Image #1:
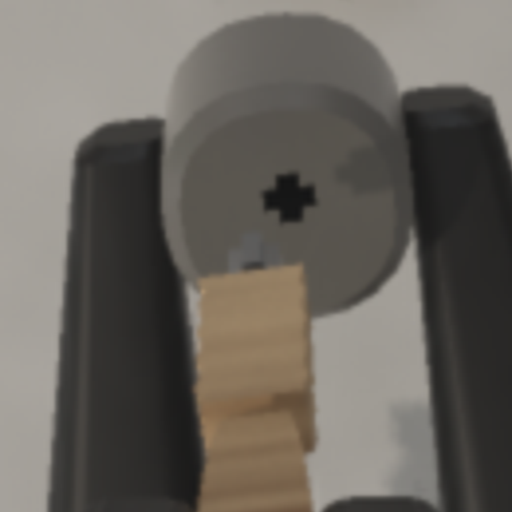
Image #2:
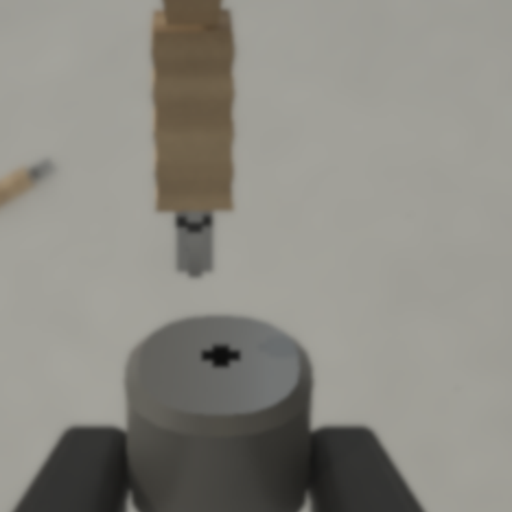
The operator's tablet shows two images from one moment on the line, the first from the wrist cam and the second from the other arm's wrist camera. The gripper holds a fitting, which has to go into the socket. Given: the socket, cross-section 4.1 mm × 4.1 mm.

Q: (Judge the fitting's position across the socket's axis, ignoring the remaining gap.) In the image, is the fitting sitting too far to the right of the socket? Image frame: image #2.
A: No
